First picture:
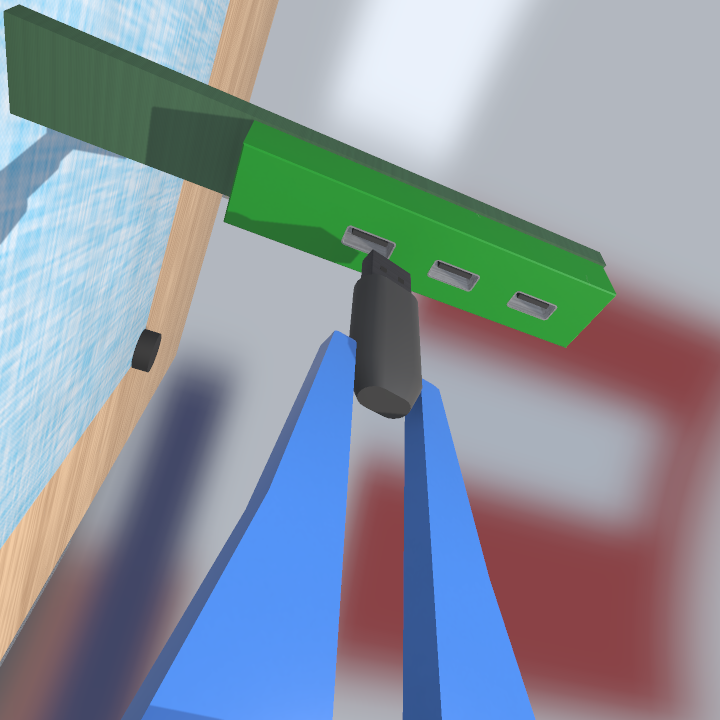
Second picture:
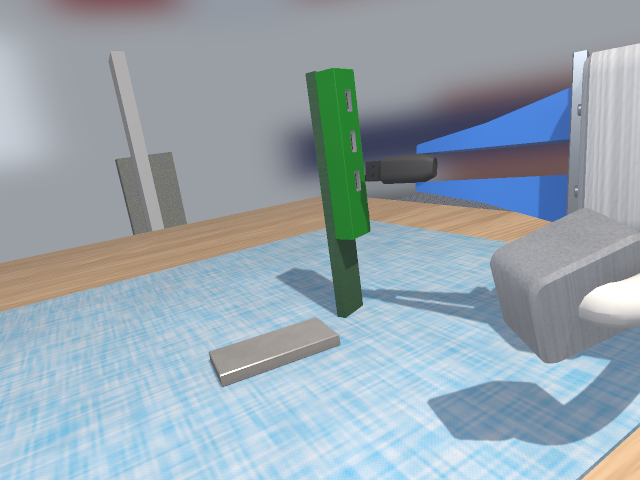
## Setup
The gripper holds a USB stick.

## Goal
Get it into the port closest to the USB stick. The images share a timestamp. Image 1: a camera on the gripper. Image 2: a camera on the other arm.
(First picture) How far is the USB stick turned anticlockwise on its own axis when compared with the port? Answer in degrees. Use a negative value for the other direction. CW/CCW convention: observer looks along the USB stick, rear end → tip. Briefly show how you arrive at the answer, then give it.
Across its tip, its midline runs from (367, 254) to (405, 279)
Matched to the port, that would run from (364, 259) to (408, 275)
So it's rolled about 14° clockwise
=> -14

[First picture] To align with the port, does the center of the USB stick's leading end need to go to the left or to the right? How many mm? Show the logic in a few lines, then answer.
Tip at (386, 267), port at (368, 243)
Gap along the axis ≈ 7.3 mm
Pushed straight in, it lands at (387, 251)
Its miss has a component of 18.7 px to the right
Scale that way ≈ 3.9 px/mm
Offset = 18.7 / 3.9 = 4.8 mm
=> 4.8 mm left

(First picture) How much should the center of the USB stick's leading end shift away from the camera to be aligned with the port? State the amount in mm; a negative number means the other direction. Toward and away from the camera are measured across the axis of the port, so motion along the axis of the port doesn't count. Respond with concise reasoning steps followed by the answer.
The first picture: tip at (386, 267), port at (368, 243)
The second picture: tip at (367, 171), port at (357, 180)
Let g be the gap along the axis, d the offset away from the first picture's camera, and s the offset to the right in the first picture
s ≈ 4.8 mm
In the first picture it looks 5.5 mm out along the axis: 0.53 g + 0.85 d - 0.03 s = 5.5
In the second picture it looks 5.9 mm out along the axis: 0.84 g + 0.47 d - 0.26 s = 5.9
Solving: g = 7.4 mm, d = 2.0 mm
=> -2.0

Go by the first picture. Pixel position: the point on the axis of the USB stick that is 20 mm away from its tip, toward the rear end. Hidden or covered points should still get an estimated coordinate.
(385, 319)

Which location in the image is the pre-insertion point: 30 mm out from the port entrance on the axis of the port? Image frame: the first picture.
(363, 318)

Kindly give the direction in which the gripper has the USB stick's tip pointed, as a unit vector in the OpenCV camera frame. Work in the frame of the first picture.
[0.05, -0.70, 0.71]

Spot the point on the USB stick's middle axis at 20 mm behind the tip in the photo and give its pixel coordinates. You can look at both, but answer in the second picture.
(395, 169)

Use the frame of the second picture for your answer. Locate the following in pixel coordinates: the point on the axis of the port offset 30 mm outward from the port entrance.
(400, 178)

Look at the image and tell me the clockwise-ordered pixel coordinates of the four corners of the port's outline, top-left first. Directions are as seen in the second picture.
(354, 171), (358, 170), (360, 189), (356, 191)

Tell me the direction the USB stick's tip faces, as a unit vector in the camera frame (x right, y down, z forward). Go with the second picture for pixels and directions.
[-0.79, -0.04, 0.61]

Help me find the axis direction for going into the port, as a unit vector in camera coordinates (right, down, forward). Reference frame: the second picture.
[-0.79, -0.04, 0.61]

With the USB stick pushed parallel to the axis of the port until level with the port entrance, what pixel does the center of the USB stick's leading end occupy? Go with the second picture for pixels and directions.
(357, 172)
